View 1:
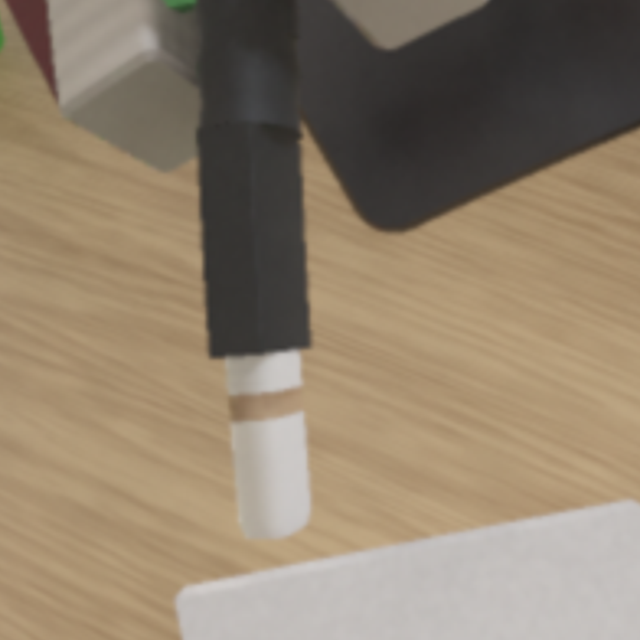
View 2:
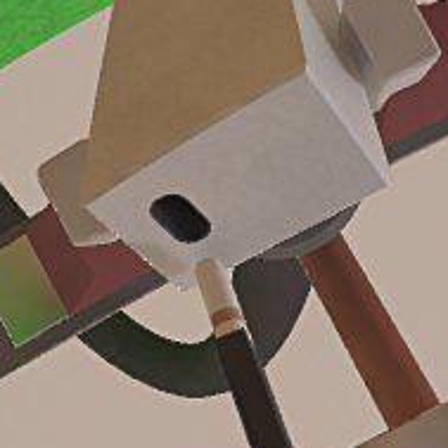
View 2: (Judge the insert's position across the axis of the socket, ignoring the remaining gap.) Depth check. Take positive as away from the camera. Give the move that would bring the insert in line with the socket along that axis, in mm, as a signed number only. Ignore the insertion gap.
-5.7
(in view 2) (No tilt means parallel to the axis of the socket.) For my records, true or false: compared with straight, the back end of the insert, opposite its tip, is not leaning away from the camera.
False
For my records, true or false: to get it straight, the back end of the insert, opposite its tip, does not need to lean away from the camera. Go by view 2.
True
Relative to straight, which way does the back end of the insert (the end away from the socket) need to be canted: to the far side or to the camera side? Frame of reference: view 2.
Camera side
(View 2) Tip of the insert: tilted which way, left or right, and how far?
14° to the left
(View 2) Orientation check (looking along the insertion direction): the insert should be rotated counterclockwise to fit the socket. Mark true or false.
True
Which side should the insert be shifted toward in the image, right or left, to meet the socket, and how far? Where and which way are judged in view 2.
Left, 3.2 mm
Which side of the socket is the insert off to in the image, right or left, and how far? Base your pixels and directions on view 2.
Right, 3.2 mm
